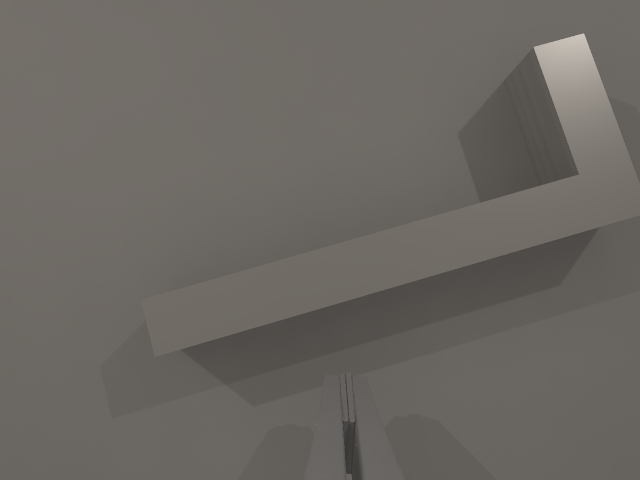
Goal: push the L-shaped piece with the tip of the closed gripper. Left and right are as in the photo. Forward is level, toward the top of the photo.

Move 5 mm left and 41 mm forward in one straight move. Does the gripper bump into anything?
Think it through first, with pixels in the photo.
Path of the gripper's tip: (343, 397) to (326, 256)
Height above the table: 17 mm to 17 mm
After 19 mm, a finger hits the L-shaped piece at (317, 307).
Answer: Yes.

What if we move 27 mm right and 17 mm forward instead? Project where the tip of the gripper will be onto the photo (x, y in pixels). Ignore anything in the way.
(437, 337)

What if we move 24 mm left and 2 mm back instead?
(259, 404)

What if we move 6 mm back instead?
(343, 417)

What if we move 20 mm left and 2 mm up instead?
(271, 399)
